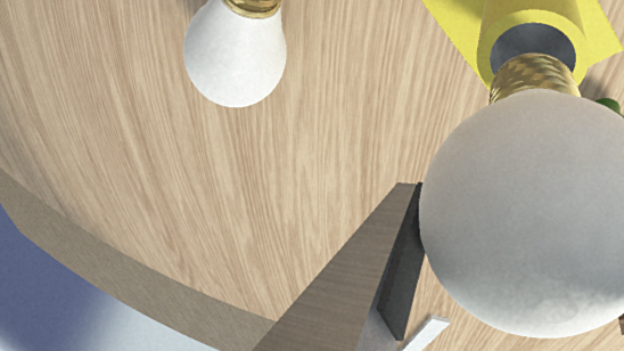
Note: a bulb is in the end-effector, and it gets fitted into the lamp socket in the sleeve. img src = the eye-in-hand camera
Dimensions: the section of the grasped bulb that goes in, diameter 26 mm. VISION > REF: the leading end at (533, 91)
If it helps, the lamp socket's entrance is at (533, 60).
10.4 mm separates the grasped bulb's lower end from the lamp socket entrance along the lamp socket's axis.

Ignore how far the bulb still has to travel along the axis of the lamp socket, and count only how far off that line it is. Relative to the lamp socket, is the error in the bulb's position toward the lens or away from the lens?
Away from the lens

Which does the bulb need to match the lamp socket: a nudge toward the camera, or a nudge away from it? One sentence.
It needs a nudge toward the camera.

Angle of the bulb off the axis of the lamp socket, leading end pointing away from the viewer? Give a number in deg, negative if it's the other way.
12

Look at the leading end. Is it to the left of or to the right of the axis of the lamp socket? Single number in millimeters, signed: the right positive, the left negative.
-0.3

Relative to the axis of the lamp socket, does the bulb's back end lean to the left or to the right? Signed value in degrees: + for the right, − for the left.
1

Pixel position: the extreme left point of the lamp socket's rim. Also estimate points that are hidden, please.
(489, 62)

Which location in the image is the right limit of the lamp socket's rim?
(576, 58)

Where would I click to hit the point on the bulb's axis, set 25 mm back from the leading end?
(537, 135)

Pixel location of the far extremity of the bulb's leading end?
(535, 126)

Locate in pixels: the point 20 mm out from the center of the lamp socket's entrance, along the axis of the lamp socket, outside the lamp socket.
(535, 100)

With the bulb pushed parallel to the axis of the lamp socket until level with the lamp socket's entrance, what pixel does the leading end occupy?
(532, 71)

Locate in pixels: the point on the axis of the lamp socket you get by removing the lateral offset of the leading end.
(534, 80)
